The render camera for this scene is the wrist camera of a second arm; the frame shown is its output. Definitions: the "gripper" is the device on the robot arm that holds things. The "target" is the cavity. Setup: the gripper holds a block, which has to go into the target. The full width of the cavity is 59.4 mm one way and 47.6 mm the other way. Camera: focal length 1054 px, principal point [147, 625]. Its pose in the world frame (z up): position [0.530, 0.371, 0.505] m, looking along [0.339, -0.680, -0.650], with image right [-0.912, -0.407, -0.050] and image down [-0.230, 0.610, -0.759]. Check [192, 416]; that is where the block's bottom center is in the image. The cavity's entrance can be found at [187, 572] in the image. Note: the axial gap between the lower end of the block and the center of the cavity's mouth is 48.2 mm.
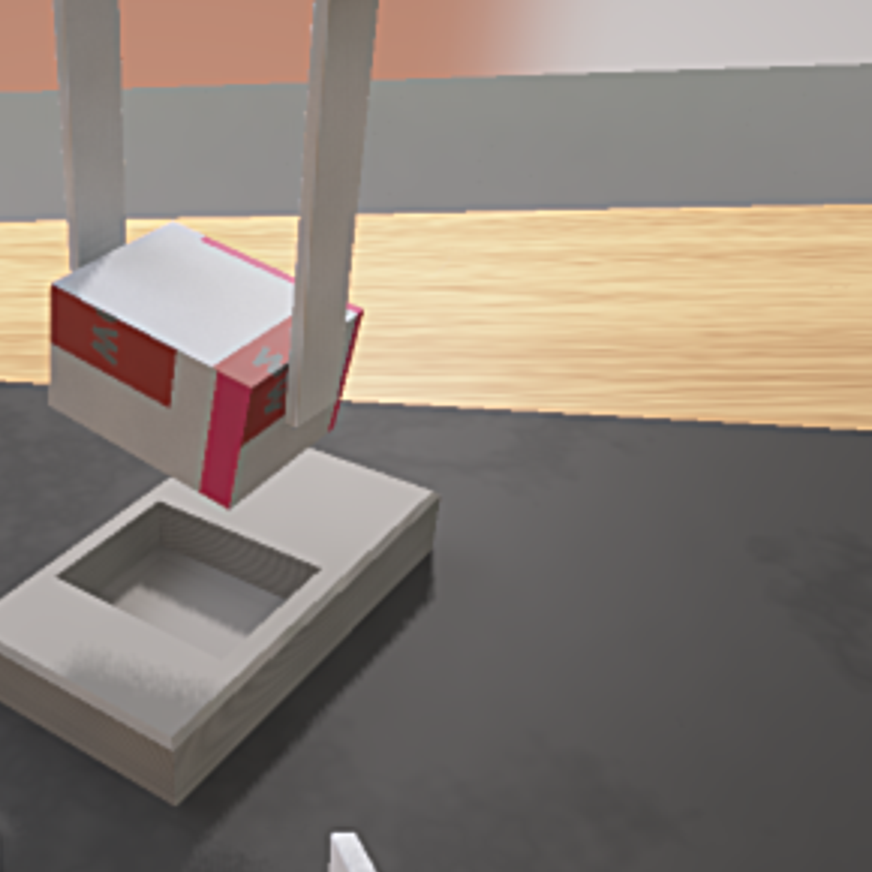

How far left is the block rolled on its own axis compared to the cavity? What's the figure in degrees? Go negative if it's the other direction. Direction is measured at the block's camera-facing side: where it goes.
0

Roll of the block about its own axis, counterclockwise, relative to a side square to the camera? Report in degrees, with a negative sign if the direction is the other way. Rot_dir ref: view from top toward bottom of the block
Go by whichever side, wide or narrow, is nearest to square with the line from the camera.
-33

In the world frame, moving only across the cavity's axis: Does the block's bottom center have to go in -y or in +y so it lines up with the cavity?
+y

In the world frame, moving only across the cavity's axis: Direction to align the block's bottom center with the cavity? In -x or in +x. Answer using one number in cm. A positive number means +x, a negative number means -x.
0.11

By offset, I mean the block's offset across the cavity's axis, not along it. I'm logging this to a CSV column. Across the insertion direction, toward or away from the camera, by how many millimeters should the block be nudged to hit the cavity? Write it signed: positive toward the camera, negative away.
2.9

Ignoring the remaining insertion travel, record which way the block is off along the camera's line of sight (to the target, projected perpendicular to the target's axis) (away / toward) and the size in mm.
Away, 2.9 mm

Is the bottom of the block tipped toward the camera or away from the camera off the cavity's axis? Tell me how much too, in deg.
away, 6°

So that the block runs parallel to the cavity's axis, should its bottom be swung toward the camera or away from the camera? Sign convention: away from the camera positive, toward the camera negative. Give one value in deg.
-6

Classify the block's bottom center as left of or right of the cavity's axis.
right

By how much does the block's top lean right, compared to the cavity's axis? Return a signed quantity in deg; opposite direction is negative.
8

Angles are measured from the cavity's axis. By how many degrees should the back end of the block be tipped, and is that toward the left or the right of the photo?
8°, toward the left.

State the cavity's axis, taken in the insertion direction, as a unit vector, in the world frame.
[0.00, 0.00, -1.00]

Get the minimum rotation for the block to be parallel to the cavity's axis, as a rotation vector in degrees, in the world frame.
[3, 10, 0]

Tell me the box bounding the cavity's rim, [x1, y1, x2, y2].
[54, 500, 322, 660]

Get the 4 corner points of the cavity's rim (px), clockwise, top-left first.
[54, 576], [158, 500], [322, 568], [222, 660]

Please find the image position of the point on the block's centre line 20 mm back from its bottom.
[201, 348]

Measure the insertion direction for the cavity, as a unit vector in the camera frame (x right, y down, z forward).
[0.05, 0.76, 0.65]

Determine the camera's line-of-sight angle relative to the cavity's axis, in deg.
52°

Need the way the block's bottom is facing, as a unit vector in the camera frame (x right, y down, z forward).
[-0.08, 0.68, 0.73]

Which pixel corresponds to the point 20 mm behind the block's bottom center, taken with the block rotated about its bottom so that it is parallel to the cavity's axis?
[190, 343]
